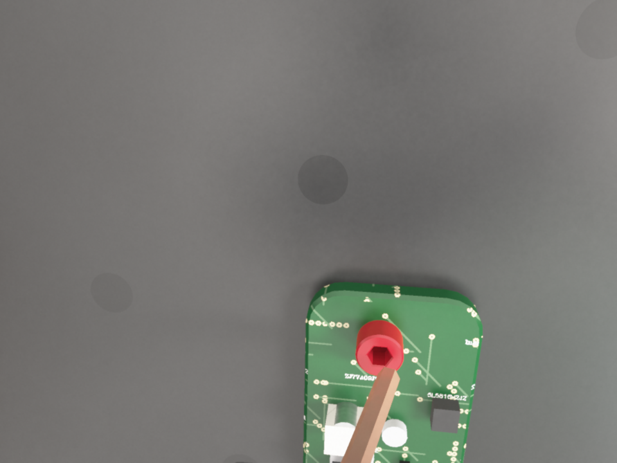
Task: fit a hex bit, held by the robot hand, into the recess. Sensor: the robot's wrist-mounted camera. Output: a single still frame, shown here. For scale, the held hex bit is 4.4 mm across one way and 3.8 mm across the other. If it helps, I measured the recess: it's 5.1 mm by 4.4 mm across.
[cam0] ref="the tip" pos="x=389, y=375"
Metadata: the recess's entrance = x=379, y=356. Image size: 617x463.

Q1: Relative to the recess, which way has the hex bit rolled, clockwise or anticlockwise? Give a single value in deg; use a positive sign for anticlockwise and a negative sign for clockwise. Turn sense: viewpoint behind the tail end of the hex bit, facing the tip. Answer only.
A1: -1
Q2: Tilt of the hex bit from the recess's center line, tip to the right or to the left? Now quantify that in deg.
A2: 13 deg right
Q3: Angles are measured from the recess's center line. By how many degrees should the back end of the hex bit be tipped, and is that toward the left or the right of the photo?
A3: 13°, toward the right.
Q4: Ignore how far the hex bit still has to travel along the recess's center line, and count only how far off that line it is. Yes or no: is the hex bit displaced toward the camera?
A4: No
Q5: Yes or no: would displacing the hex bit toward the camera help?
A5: Yes
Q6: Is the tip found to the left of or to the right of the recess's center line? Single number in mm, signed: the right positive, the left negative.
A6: 1.9
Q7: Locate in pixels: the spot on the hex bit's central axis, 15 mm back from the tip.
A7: x=369, y=426
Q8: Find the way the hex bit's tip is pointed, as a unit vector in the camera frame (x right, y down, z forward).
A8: [0.35, -0.35, 0.87]
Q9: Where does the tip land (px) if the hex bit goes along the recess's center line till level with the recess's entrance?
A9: x=388, y=364
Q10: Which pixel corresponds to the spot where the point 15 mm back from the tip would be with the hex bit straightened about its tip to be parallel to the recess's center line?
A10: x=389, y=428
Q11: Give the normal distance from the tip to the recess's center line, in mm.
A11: 2.5
